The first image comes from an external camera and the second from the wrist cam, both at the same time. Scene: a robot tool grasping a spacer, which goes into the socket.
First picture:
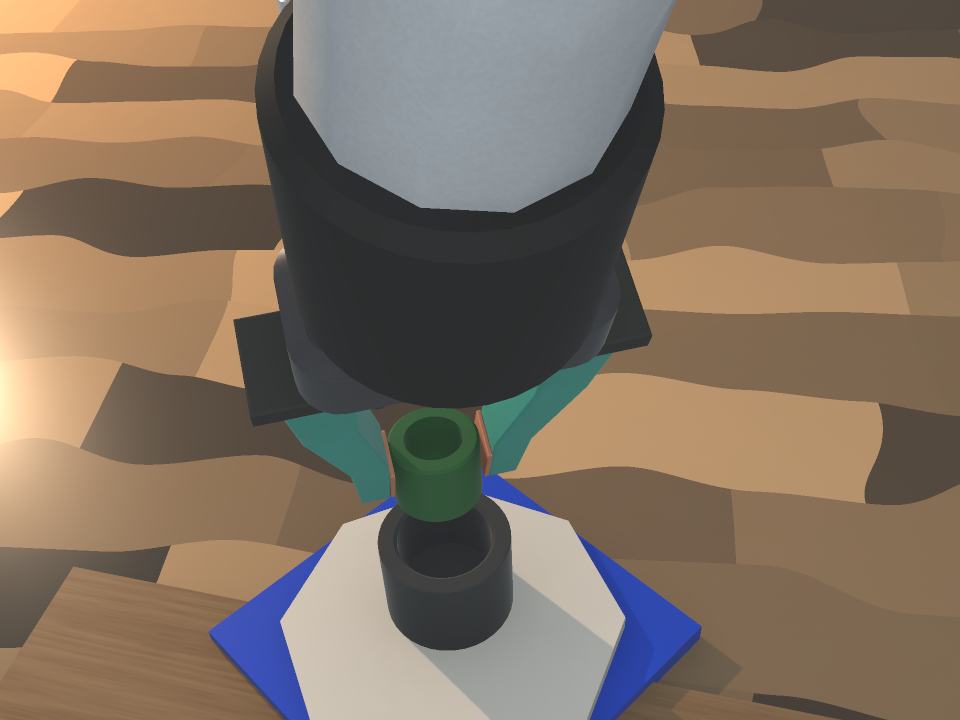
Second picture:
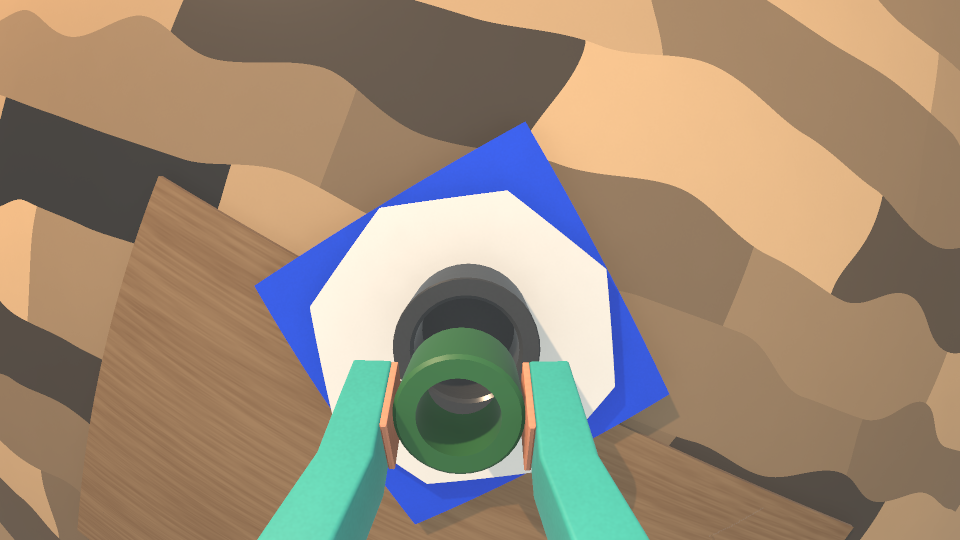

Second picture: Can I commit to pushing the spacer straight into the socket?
Yes. It's lined up and straight, so guide it straight in.
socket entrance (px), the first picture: (444, 536)
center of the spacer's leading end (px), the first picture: (438, 486)
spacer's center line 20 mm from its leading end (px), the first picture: (433, 439)
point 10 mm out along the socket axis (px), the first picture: (442, 515)
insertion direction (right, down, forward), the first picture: [0.05, 0.74, 0.67]
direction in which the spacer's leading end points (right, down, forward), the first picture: [0.05, 0.74, 0.67]
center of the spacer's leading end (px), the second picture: (462, 381)
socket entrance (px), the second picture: (466, 351)
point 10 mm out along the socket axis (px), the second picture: (465, 362)
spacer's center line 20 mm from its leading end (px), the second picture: (458, 417)
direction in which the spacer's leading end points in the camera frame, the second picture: [0.00, -0.13, 0.99]
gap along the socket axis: 23.5 mm
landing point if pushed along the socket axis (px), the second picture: (465, 352)
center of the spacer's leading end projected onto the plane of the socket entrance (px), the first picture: (443, 537)
